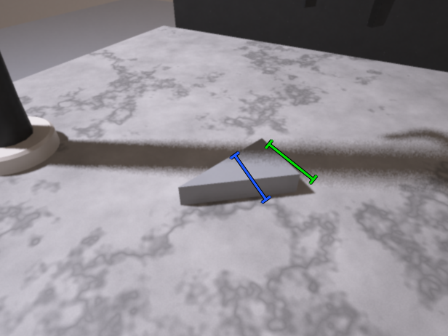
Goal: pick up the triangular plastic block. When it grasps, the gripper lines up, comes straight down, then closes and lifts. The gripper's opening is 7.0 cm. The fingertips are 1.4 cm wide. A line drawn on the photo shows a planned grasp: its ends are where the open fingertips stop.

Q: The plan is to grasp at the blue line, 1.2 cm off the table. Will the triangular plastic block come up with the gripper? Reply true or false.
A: true
